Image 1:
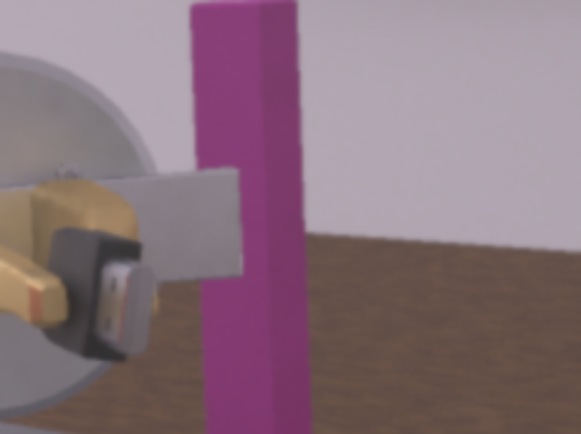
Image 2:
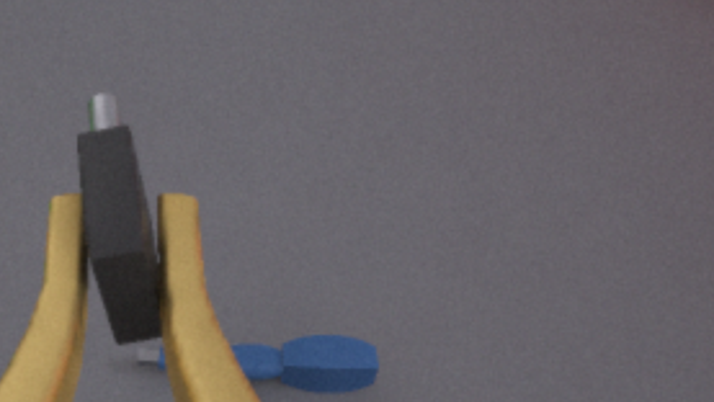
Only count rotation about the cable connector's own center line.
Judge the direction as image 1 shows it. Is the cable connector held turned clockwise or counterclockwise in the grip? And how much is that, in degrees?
Clockwise, 10.7 deg
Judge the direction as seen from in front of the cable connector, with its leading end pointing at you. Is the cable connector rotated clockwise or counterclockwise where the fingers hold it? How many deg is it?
Clockwise, 10.7 deg
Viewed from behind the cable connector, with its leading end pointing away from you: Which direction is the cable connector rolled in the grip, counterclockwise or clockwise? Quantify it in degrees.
Counterclockwise, 10.7 deg
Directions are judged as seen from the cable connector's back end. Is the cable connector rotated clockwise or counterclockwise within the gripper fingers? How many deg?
Counterclockwise, 10.7 deg
